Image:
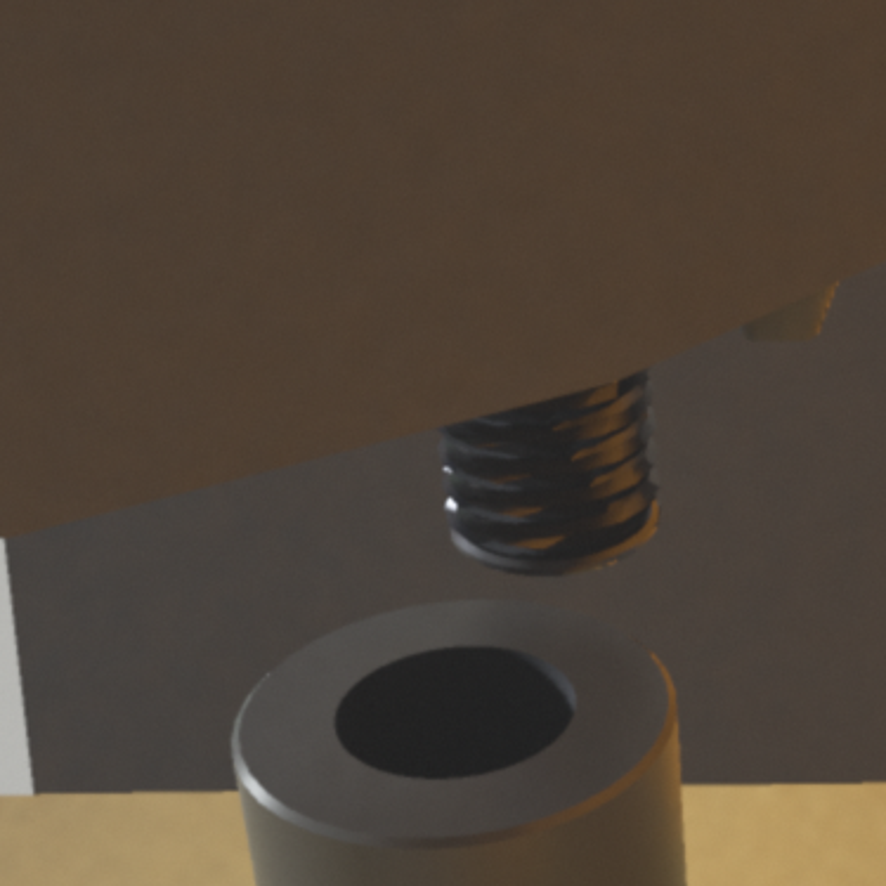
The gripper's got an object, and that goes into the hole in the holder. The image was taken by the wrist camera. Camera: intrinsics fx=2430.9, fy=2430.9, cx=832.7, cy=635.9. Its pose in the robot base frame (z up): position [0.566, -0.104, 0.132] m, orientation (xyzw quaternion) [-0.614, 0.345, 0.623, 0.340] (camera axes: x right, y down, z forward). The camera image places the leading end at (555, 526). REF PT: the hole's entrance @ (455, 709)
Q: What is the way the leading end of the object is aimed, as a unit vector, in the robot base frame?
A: [-1.00, 0.00, 0.00]
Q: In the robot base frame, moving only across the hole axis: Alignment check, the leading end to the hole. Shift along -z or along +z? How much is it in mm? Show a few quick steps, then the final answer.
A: Move right ≈ -6.3 mm, along [0.00, 0.16, -0.99]
Move farther from the camera ≈ -11.2 mm, along [0.00, 0.99, 0.16]
z: -6.3 × -0.99 + -11.2 × 0.16 = 4.4 mm
So: +z, 4.4 mm
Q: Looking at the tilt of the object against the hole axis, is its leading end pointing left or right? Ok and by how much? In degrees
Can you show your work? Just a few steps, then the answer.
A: Leading end at (555, 526)
10 mm back along its center line: (541, 363)
If it were straight, that would be at (541, 363)
The difference has a component of 0.4 px left
At about 18.84 px/mm, that's 0.4 / 18.84 = 0.0 mm
Its tail end leans asin(0.0 / 10) = 0° that way
So: 0°
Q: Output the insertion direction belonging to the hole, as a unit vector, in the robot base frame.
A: [-1.00, 0.00, 0.00]
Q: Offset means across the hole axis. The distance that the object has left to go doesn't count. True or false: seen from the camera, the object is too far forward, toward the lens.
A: False
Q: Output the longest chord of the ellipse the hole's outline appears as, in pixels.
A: 242 px
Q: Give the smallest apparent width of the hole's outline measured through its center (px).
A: 131 px
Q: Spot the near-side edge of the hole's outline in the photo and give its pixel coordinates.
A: (459, 778)
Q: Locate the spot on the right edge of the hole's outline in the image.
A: (575, 697)
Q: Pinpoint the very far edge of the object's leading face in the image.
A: (548, 478)
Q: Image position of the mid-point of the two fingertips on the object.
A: (533, 216)
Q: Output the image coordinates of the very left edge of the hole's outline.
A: (334, 722)
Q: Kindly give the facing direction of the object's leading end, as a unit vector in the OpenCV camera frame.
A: [0.02, 0.85, 0.53]
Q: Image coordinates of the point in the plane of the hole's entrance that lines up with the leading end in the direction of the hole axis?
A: (561, 590)
